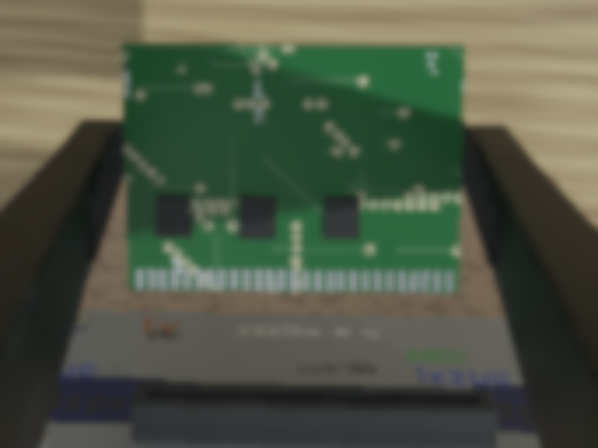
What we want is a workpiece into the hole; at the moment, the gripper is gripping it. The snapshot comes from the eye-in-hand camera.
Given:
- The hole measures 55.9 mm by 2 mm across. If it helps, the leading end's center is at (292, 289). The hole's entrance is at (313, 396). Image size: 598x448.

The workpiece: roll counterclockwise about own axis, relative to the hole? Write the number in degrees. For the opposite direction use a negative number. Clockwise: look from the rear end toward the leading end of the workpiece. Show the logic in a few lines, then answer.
Across its leading end, its midline runs from (133, 287) to (453, 291)
Matched to the hole, that would run from (133, 287) to (453, 291)
So it's rolled about 0°
Answer: 0

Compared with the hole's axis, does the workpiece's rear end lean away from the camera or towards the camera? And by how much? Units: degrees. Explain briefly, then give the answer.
If it were straight, the workpiece would be seen about 58° from end-on
It's seen about 60° from end-on
Its rear end leans 60 - 58 = 2° away from the camera, so its leading end points towards the camera
Answer: 2° away

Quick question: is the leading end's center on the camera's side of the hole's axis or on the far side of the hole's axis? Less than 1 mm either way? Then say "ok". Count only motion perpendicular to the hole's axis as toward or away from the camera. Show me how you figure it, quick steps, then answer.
Leading end at (292, 289), hole at (313, 396)
Gap along the axis ≈ 16.7 mm
Pushed straight in, it lands at (291, 377)
Its miss has a component of 18.2 px away from the camera
Scale that way ≈ 3.86 px/mm
Offset = 18.2 / 3.86 = 4.7 mm
Answer: far side
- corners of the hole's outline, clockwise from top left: (150, 388), (477, 395), (479, 403), (148, 396)
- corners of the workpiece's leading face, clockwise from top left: (134, 285), (452, 289), (453, 294), (132, 290)
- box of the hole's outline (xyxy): [148, 388, 479, 403]
